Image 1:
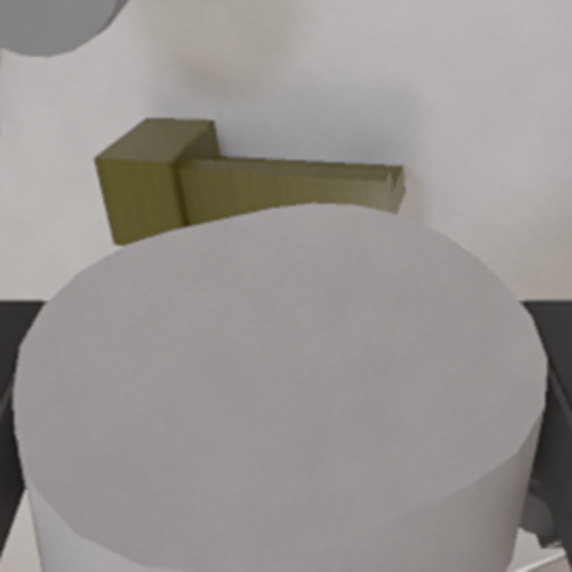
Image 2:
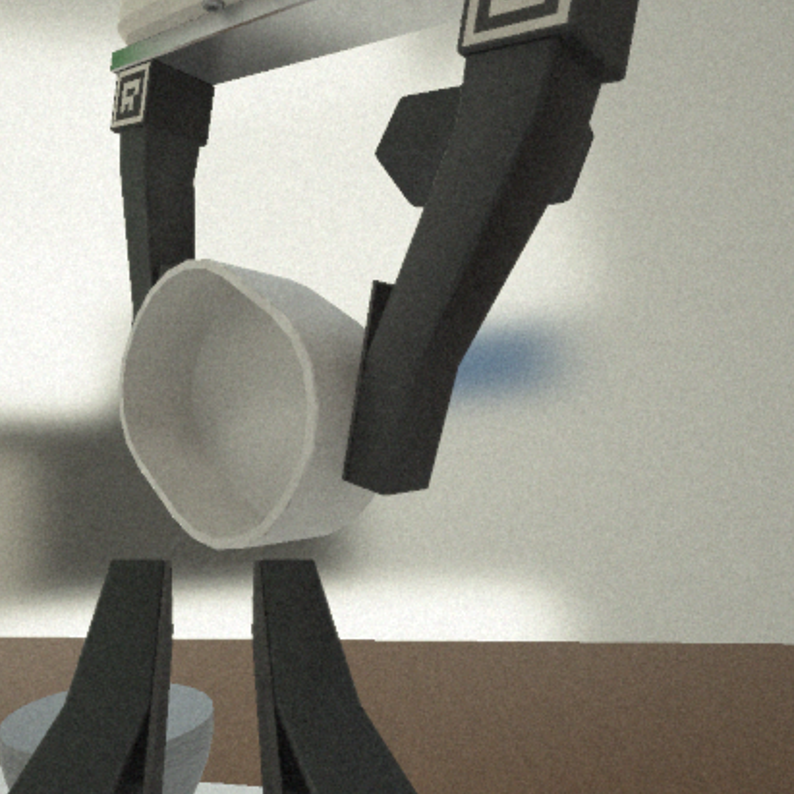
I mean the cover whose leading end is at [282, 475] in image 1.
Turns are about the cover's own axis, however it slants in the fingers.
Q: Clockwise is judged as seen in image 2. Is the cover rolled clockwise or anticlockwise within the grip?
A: Clockwise
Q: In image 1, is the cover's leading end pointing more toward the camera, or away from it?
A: Away
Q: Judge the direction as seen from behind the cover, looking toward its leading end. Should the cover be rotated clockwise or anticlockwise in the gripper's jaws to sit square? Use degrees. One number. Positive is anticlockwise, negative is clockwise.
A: -23
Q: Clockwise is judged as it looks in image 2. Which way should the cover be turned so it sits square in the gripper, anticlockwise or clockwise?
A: Anticlockwise
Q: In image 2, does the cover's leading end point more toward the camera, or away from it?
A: Toward
